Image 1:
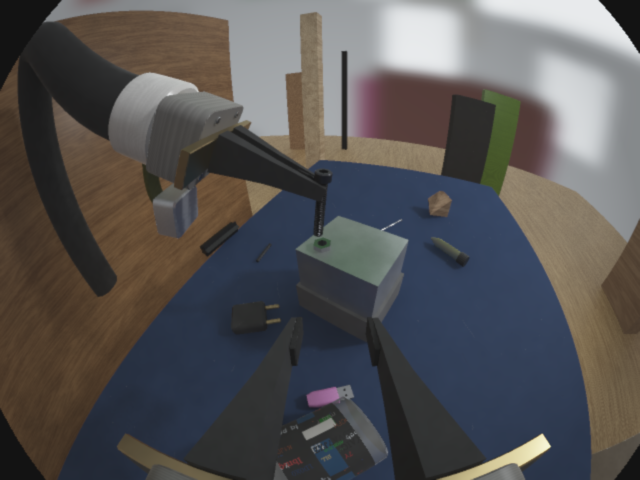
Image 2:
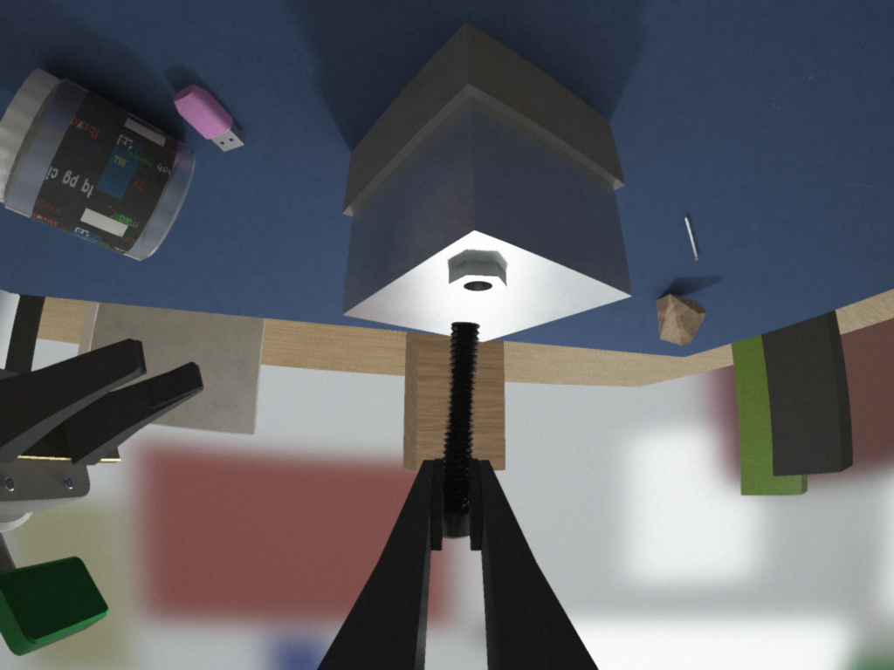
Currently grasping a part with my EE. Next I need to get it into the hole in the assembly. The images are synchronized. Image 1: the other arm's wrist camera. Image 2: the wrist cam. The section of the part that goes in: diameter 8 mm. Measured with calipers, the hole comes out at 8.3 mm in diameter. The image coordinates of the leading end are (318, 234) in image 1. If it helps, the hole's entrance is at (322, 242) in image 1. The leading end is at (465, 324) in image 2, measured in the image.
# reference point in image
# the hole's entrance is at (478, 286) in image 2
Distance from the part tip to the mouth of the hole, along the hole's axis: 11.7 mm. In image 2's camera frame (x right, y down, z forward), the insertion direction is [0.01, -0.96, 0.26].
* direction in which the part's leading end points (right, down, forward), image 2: [0.06, -0.99, 0.15]

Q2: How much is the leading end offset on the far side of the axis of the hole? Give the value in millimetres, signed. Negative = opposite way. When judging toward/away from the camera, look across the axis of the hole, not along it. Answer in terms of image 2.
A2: -3.2

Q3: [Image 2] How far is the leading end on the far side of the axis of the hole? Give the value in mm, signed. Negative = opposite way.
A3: -3.2
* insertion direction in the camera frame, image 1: [0.02, 0.78, 0.62]
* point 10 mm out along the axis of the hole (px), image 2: (478, 321)
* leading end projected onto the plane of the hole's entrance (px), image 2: (465, 282)
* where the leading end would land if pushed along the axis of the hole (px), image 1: (318, 245)
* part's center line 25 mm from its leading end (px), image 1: (320, 208)
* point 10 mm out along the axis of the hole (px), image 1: (321, 233)

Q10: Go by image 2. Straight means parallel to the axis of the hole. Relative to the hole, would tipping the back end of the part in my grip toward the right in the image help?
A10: Yes

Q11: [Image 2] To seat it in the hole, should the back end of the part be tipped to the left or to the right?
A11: right

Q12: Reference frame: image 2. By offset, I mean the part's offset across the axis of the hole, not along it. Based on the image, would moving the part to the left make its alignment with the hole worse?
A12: Yes

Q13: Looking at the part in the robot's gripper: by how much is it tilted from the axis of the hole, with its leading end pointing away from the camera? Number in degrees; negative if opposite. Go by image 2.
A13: -6

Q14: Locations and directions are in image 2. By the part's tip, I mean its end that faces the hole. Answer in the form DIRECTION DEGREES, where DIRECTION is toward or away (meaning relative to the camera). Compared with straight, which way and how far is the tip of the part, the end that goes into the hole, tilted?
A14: toward 6
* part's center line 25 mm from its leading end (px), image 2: (459, 420)
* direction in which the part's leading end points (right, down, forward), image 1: [-0.10, 0.75, 0.66]

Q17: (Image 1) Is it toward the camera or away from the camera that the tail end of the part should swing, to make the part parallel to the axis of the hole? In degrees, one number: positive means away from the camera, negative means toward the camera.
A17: 3
